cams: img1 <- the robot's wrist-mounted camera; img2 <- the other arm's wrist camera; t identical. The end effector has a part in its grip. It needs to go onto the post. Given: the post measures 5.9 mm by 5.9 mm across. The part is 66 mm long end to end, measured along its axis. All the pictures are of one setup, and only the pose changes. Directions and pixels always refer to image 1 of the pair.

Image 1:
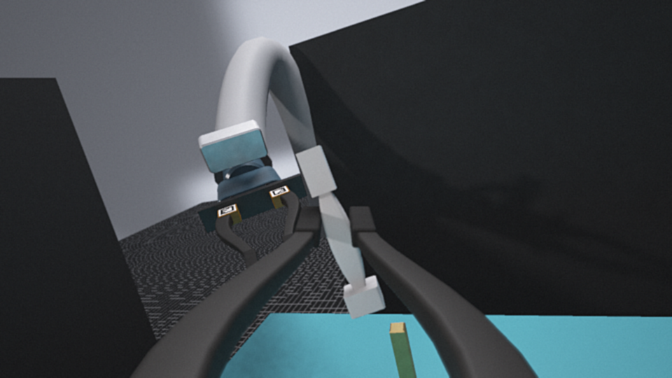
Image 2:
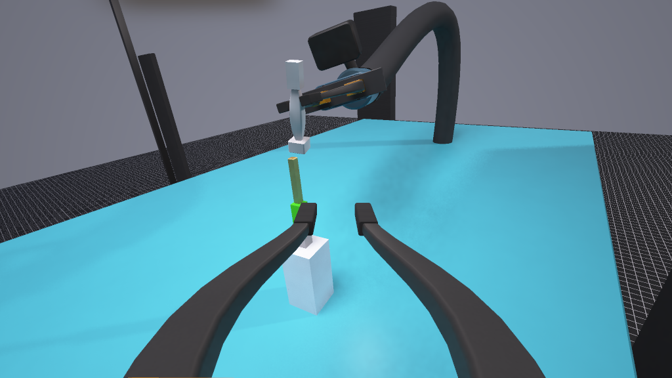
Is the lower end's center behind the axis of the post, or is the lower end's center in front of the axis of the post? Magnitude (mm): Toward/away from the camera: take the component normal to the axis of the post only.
Behind, 4.2 mm
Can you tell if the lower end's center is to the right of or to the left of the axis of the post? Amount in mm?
Left, 9.5 mm
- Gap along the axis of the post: 8.1 mm

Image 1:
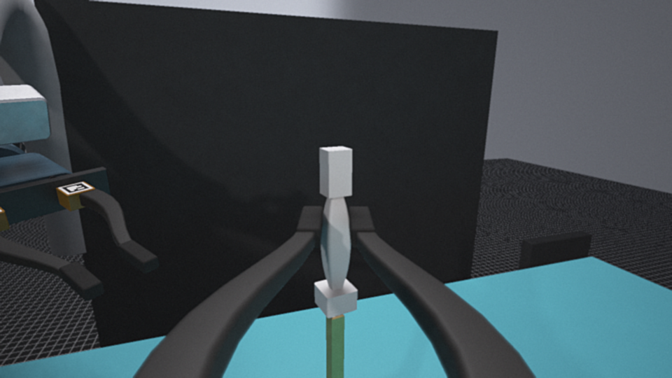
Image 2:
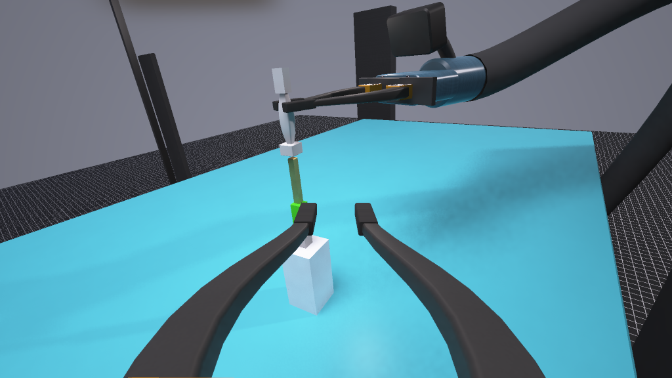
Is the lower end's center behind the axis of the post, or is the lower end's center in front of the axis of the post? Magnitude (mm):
0.0 mm
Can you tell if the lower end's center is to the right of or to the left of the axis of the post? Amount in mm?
Right, 0.1 mm
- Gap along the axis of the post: 3.3 mm

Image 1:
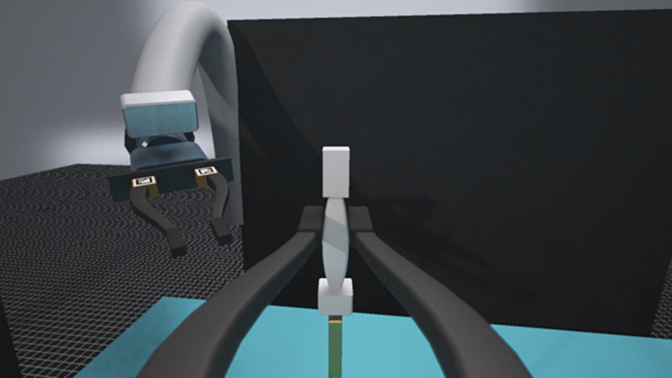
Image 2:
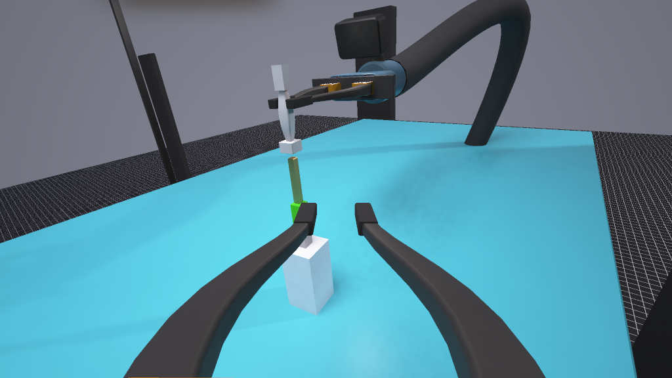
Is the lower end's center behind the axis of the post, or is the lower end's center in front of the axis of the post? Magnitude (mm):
0.0 mm
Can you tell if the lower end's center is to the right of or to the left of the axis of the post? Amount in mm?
0.0 mm
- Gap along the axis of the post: 5.4 mm

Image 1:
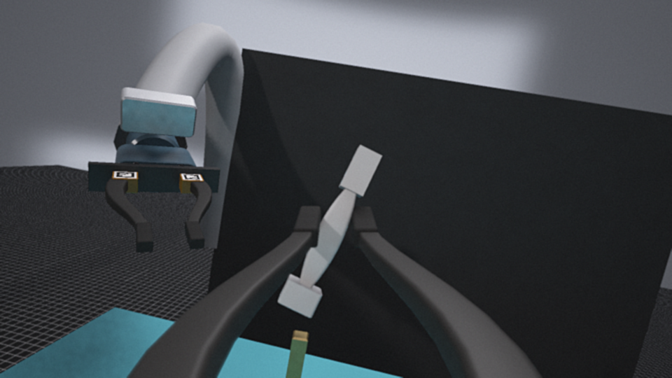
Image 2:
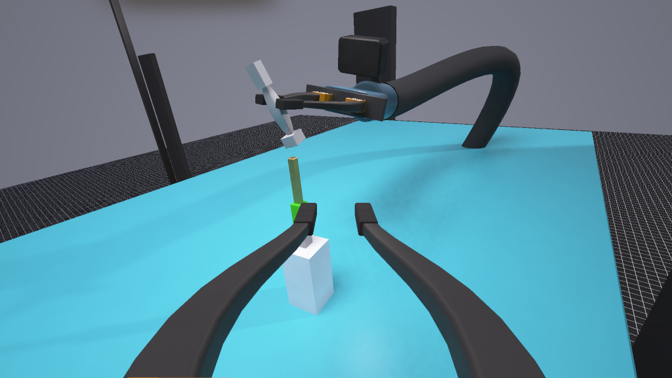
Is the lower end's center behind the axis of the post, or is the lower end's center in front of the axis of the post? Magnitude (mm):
In front, 1.8 mm
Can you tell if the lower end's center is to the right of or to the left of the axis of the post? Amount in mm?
Left, 4.1 mm
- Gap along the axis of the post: 11.9 mm

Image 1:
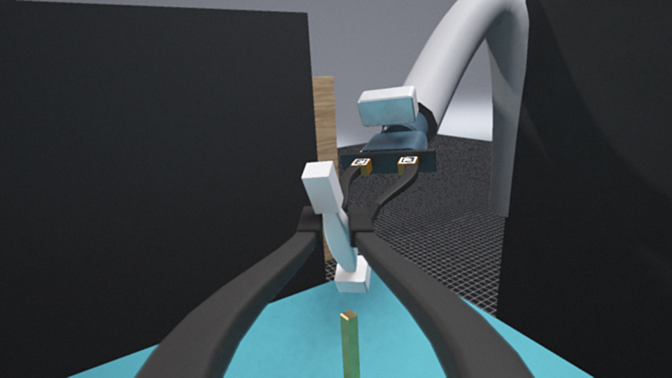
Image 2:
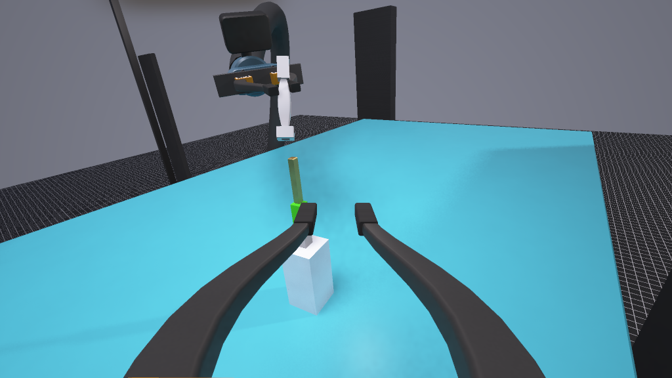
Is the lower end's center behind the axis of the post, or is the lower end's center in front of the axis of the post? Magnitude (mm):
Behind, 2.0 mm
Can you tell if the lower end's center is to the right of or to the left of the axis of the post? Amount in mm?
Right, 3.8 mm
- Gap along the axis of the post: 16.7 mm

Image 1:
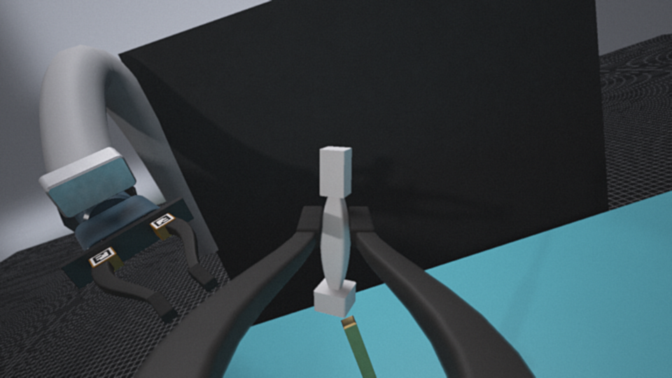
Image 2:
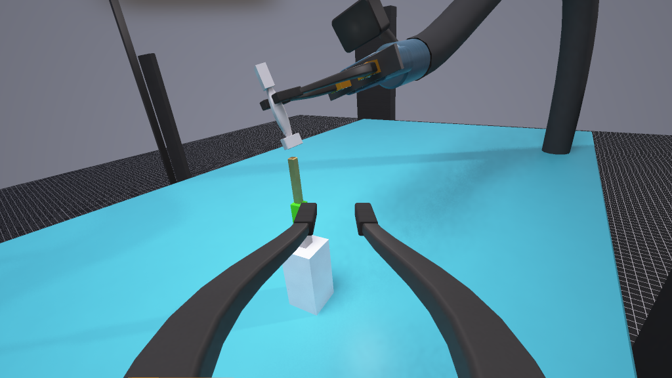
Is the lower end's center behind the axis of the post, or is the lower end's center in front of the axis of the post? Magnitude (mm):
In front, 0.1 mm
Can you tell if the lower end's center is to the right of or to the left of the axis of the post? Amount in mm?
Left, 2.7 mm
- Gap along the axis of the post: 9.7 mm
